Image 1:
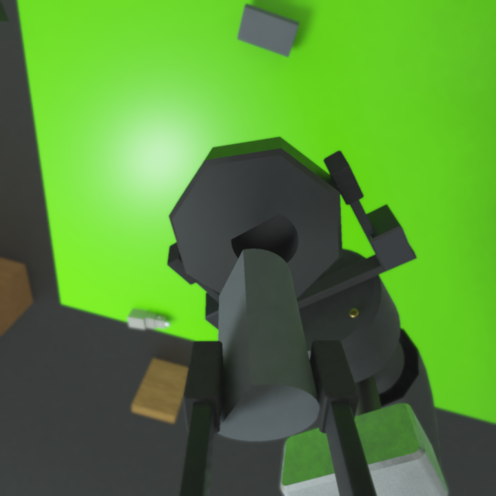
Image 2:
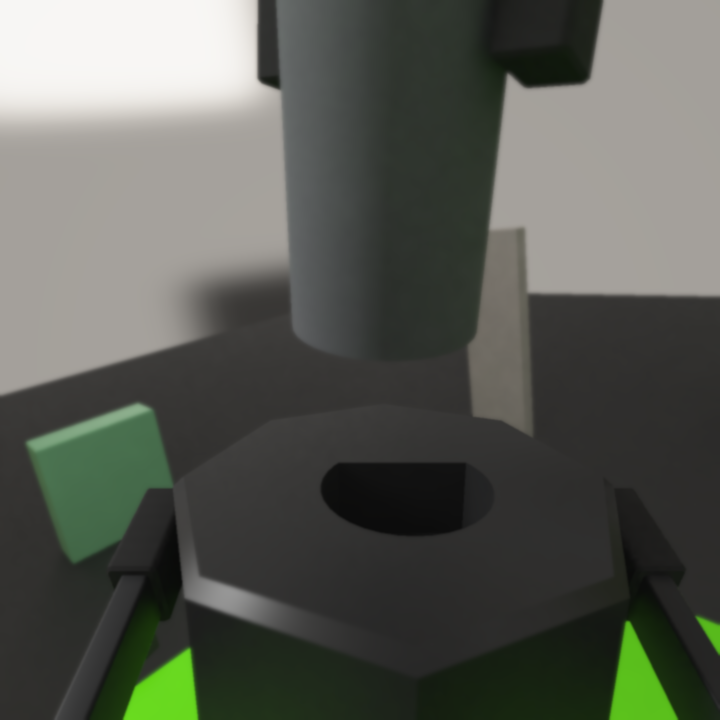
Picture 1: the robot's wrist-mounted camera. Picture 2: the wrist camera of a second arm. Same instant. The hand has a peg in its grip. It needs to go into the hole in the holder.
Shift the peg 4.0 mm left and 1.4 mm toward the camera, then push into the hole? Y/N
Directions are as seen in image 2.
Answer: No. That move goes the wrong way. Swing the peg's back end 9.9° away from the camera, pivoting on its tip. Turn it 35.0° clockwise, as seen from its back end. Shift the peg 4.0 mm right and 1.4 mm toward the camera. Then push it straight in.
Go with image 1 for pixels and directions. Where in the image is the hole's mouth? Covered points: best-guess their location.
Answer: (264, 241)
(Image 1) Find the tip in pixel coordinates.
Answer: (251, 279)
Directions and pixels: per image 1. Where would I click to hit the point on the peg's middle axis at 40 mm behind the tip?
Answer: (260, 384)
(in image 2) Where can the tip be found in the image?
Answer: (384, 322)
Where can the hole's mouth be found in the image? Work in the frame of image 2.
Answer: (406, 485)
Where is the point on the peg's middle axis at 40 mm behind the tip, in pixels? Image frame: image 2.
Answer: (394, 11)
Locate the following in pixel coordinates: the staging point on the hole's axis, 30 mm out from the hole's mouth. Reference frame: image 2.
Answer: (411, 304)
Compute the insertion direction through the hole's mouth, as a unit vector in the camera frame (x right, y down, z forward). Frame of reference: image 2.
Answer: [0.00, 0.97, 0.26]
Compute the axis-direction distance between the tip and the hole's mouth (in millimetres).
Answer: 26.9 mm
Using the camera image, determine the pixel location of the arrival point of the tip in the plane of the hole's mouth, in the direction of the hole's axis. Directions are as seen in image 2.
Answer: (382, 480)
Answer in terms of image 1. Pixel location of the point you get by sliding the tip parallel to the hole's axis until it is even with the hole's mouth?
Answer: (254, 242)
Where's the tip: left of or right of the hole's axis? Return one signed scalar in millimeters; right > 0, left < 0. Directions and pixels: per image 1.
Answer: -4.2
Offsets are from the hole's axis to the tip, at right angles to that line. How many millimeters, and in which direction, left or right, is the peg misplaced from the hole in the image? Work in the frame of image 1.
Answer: 4.2 mm, left
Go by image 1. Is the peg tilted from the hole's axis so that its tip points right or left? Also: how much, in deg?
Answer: Left, 6.1°
